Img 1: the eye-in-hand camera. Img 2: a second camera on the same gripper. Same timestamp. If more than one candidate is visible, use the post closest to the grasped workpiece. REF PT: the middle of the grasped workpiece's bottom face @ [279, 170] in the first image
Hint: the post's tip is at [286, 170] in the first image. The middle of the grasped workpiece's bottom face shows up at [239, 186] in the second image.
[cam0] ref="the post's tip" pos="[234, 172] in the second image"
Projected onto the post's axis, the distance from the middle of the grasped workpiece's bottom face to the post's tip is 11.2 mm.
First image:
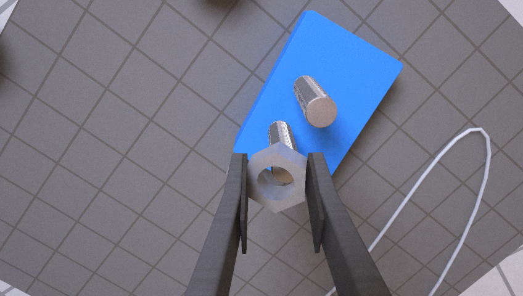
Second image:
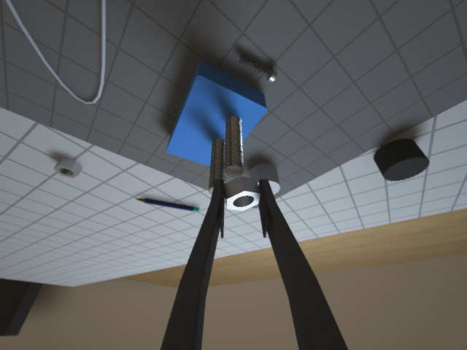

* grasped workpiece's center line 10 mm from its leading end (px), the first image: [276, 180]
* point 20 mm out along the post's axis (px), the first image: [290, 188]
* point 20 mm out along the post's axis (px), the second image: [234, 193]
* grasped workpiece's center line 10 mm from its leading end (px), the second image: [242, 197]
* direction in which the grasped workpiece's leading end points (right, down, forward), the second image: [-0.19, -0.78, 0.60]
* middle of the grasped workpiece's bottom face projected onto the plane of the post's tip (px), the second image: [239, 175]
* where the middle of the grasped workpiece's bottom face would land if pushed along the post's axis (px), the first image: [278, 161]

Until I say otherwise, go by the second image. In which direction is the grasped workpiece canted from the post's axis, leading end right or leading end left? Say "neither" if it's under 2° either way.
left

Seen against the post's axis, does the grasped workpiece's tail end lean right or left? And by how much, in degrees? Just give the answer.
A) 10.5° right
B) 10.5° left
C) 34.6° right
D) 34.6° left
A

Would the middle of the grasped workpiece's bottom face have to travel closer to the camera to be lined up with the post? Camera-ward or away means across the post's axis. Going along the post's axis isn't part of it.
yes

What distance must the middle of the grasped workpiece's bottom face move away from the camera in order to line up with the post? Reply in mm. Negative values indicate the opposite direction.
-5.0

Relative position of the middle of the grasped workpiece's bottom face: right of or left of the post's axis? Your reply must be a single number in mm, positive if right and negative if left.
4.2

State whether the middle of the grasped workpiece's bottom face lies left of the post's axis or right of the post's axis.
right
